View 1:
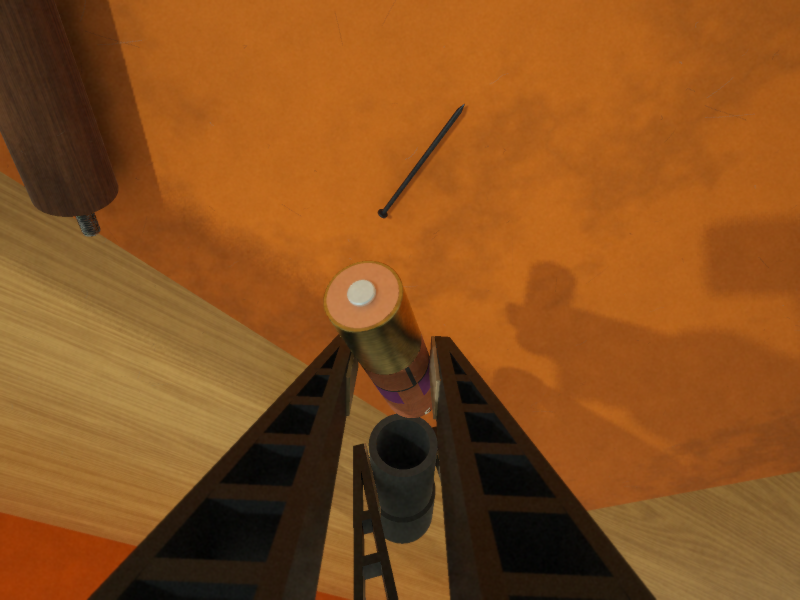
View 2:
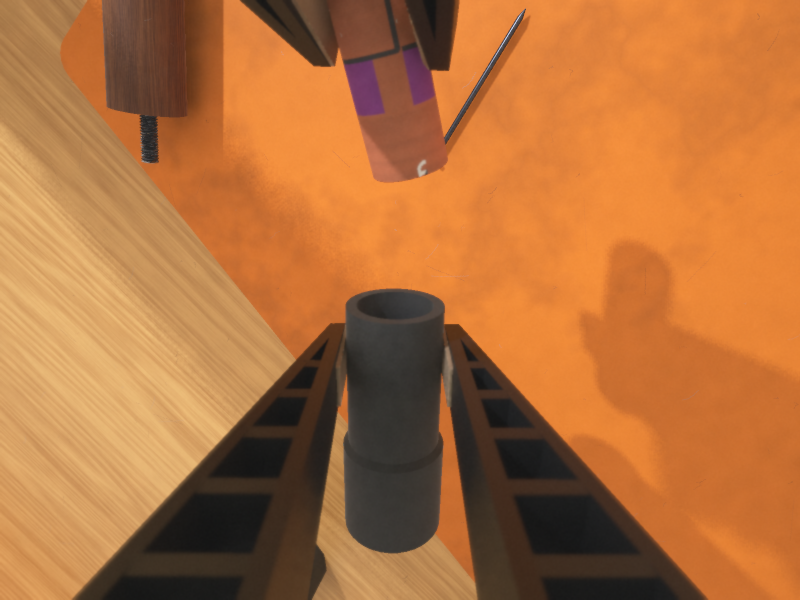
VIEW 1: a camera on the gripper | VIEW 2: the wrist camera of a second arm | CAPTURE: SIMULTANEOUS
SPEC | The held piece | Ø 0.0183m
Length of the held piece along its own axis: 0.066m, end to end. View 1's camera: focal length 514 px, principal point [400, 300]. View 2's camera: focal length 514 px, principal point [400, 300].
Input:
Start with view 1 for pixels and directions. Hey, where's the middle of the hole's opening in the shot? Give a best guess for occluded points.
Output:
[403, 443]
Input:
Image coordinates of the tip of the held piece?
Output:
[413, 391]
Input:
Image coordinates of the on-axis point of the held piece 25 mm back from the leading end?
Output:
[398, 362]
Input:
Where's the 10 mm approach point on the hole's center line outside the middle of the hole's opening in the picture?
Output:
[403, 430]
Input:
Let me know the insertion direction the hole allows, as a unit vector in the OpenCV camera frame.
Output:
[0.00, 0.67, 0.74]
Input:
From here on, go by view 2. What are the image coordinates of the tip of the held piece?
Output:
[410, 169]
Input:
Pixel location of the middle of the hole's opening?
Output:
[395, 304]
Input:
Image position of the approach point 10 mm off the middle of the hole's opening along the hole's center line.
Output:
[395, 268]
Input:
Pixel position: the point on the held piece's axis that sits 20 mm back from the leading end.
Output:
[390, 81]
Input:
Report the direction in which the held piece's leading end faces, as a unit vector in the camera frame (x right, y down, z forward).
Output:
[0.23, 0.84, 0.49]
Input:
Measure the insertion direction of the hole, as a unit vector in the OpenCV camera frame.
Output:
[-0.02, 0.94, 0.35]
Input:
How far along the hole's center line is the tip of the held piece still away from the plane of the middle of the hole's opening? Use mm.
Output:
34.6 mm
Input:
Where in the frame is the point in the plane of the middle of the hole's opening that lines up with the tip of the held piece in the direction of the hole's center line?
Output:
[407, 304]
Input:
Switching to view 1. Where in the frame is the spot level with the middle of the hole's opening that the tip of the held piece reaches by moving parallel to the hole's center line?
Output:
[411, 440]
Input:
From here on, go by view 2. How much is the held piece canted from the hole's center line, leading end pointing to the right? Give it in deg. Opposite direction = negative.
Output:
14
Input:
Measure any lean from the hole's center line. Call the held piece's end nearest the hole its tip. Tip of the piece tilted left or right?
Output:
Right
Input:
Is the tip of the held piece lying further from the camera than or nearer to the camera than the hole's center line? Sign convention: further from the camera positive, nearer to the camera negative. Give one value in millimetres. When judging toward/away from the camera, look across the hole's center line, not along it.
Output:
0.5
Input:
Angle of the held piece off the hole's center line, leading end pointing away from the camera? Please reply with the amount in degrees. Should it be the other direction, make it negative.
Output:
10
